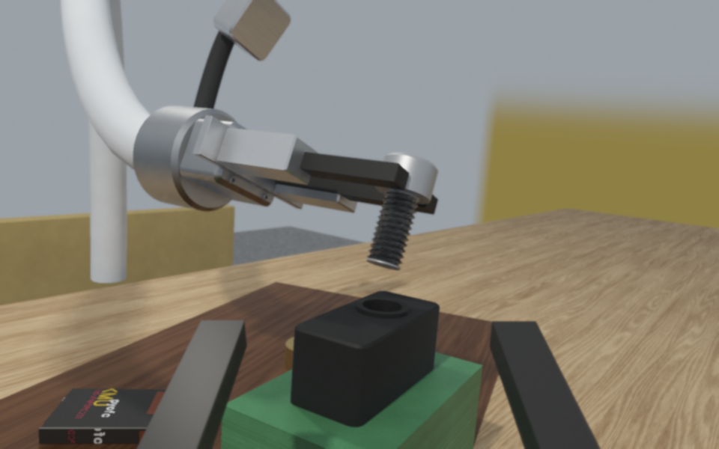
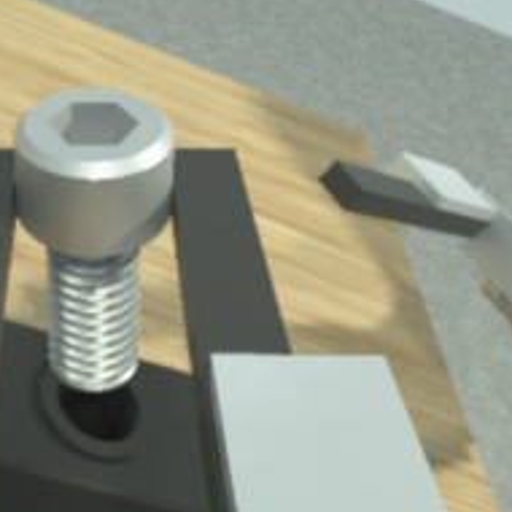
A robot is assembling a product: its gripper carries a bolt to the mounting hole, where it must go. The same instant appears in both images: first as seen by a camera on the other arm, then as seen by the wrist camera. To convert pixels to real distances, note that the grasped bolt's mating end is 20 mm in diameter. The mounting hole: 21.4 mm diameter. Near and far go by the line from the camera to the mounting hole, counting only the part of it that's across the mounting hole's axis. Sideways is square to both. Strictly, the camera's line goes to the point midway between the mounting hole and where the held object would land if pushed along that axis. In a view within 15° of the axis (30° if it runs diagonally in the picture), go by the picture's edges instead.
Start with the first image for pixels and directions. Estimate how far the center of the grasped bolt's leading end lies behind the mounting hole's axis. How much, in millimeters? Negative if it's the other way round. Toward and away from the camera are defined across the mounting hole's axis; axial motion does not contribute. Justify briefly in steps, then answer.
The first image: tip at [382, 265], mounting hole at [382, 305]
The second image: tip at [93, 357], mounting hole at [98, 400]
Let g be the gap along the axis, d the offset away from the first image's camera, and s the offset to the right in the first image
s ≈ -1.5 mm
In the first image it looks 21.0 mm out along the axis: 0.96 g + 0.29 d = 21.0
In the second image it looks 6.9 mm out along the axis: 0.71 g - 0.55 d + 0.45 s = 6.9
Solving: g = 18.7 mm, d = 10.4 mm
Answer: 10.4

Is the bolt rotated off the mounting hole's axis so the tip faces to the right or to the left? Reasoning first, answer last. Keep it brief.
Tip at [382, 265]
50 mm back along its center line: [407, 178]
If it were straight, that would be at [390, 172]
The difference has a component of 17.4 px to the right
At about 1.87 px/mm, that's 17.4 / 1.87 = 9.3 mm
Its tail end leans asin(9.3 / 50) = 11° that way, so its tip points to the left
Answer: Left

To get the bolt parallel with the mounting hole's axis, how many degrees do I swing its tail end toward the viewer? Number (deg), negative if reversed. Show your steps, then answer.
If it were straight, the bolt would be seen about 77° from end-on
It's seen about 95° from end-on
Its tail end leans 95 - 77 = 18° away from the viewer, so its tip points toward the viewer
Answer: 18
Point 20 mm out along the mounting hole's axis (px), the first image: [385, 268]
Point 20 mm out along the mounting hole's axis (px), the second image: [130, 342]
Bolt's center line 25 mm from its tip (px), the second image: [93, 266]
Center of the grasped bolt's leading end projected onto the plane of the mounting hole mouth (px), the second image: [64, 413]
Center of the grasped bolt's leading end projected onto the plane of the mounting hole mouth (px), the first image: [380, 299]
